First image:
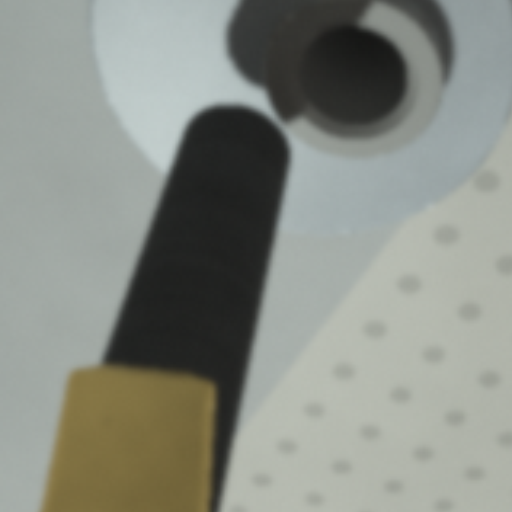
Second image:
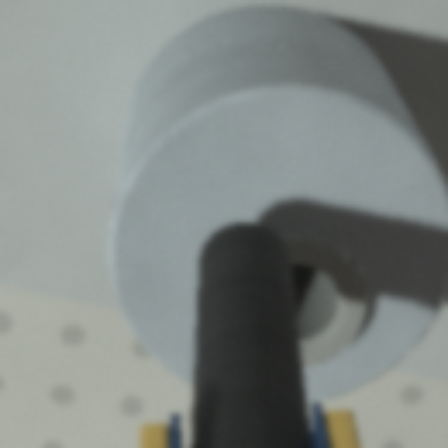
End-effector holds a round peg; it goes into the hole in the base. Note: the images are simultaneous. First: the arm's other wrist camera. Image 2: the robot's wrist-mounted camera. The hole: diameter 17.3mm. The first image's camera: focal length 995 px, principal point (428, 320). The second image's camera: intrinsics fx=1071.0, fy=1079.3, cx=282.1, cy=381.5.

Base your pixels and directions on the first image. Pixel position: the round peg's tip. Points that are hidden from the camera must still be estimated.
(238, 145)
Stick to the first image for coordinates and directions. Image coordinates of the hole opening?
(353, 82)
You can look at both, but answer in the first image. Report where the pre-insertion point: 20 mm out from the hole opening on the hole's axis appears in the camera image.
(345, 150)
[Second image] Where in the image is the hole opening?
(296, 307)
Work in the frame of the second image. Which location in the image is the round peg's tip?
(244, 260)
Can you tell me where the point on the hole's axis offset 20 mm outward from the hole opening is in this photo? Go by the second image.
(306, 361)
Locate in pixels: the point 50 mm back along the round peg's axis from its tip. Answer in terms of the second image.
(250, 416)
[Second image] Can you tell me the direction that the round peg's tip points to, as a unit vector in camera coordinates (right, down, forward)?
[-0.05, -0.53, 0.84]
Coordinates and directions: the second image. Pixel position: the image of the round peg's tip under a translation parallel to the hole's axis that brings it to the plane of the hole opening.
(241, 239)
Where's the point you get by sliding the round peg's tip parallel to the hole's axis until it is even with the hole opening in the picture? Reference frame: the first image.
(246, 114)
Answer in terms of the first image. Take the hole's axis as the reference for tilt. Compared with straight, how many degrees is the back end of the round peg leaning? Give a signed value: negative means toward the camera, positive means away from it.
+2.0°
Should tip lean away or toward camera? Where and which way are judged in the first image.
away
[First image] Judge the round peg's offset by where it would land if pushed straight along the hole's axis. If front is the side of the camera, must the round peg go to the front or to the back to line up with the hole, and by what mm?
To the front, 10.0 mm.
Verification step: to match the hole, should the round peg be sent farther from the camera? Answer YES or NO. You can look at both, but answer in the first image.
NO
